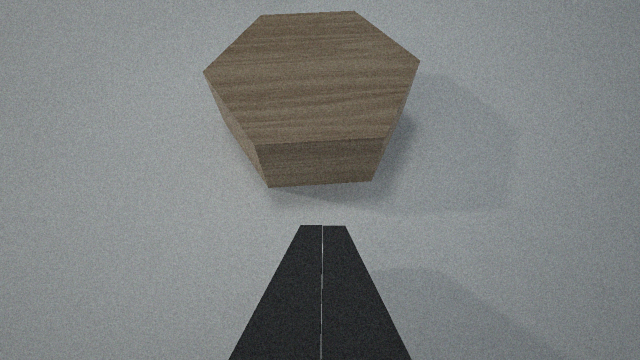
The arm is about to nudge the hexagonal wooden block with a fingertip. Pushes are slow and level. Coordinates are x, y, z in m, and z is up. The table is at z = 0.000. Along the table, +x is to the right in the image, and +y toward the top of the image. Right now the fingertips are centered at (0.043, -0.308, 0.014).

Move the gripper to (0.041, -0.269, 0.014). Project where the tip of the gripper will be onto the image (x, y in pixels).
(317, 137)

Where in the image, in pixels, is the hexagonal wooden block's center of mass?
(313, 94)

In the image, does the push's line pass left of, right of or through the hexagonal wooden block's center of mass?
Through it

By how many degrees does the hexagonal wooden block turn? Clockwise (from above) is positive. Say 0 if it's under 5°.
0
